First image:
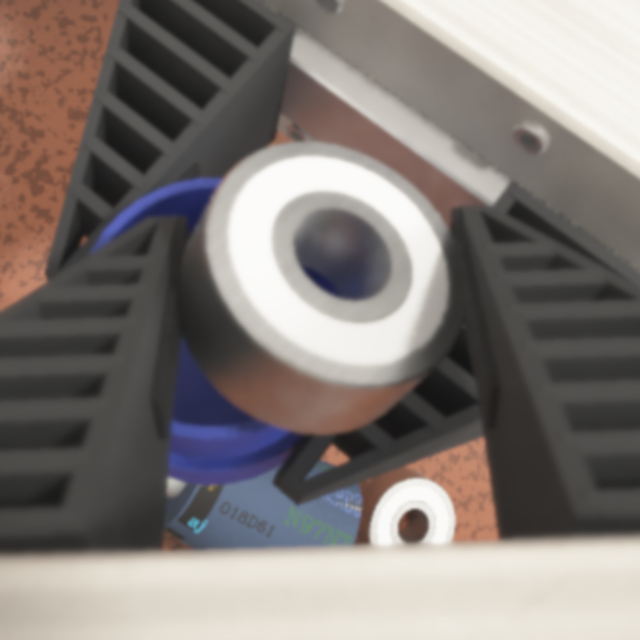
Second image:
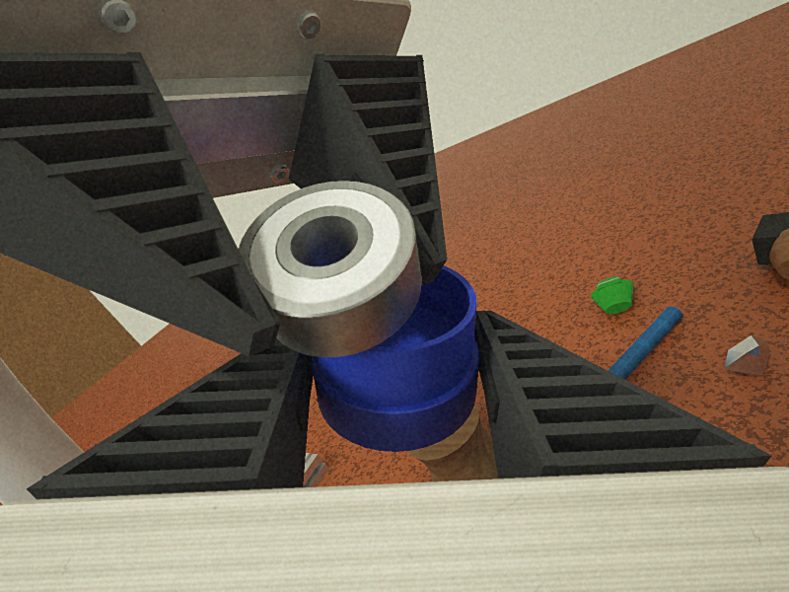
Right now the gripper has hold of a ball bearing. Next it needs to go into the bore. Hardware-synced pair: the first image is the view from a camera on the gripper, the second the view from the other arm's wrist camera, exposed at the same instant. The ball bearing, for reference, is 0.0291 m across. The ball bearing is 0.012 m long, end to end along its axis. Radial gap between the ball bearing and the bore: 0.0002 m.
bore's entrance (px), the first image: (214, 299)
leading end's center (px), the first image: (301, 307)
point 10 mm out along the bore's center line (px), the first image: (214, 269)
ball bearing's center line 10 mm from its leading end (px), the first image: (335, 262)
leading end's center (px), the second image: (340, 286)
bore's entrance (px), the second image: (393, 297)
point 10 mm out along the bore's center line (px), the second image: (391, 251)
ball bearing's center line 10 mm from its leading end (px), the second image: (327, 248)
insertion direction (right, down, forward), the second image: [0.03, 0.83, 0.56]
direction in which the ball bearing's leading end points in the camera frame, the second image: [0.13, 0.59, 0.79]
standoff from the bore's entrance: 6 mm
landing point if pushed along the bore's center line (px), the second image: (343, 311)
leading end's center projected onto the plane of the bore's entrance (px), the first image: (297, 323)
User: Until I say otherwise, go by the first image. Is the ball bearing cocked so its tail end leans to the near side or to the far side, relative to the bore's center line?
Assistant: far side
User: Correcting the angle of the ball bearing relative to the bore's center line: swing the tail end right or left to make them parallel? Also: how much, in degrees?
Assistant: left, 16 deg
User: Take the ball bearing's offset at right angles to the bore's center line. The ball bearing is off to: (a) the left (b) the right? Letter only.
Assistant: b
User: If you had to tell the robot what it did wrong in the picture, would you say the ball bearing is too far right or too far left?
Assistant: I'd say it's too far right.
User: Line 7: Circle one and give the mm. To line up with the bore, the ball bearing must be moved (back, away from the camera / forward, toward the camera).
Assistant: Back, away from the camera, 2 mm
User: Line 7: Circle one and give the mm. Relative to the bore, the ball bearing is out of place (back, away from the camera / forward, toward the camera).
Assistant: Forward, toward the camera, 2 mm
